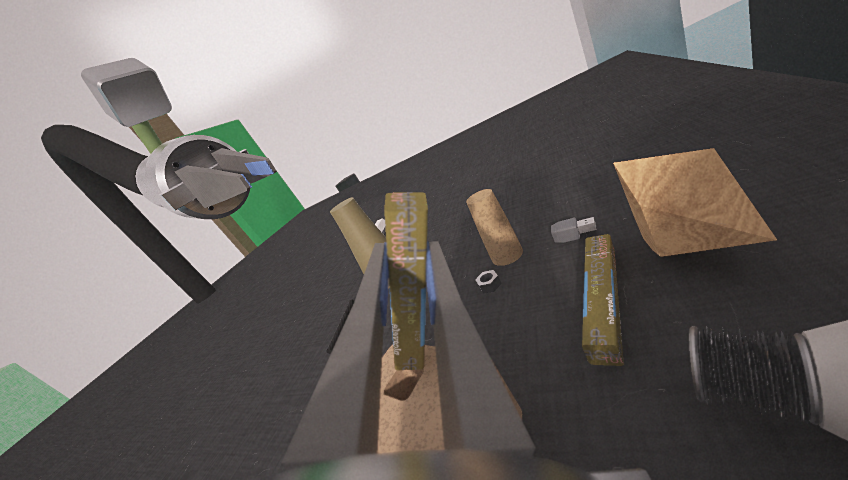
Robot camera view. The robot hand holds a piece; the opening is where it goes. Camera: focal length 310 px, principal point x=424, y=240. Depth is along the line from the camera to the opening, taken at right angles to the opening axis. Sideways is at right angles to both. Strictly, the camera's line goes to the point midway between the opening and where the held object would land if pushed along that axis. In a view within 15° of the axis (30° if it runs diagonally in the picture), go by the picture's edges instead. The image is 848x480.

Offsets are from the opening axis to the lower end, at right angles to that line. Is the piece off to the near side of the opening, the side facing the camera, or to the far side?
far

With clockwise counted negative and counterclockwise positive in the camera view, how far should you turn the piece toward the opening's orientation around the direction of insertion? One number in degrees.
-35.6°

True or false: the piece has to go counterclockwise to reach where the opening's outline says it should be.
False.

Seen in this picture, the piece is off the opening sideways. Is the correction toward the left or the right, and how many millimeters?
Toward the left, 9.3 mm

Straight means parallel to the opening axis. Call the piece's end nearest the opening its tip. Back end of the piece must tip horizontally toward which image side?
Left

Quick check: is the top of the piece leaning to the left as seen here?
No.

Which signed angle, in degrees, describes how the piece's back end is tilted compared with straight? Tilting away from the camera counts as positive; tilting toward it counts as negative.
-22.7°
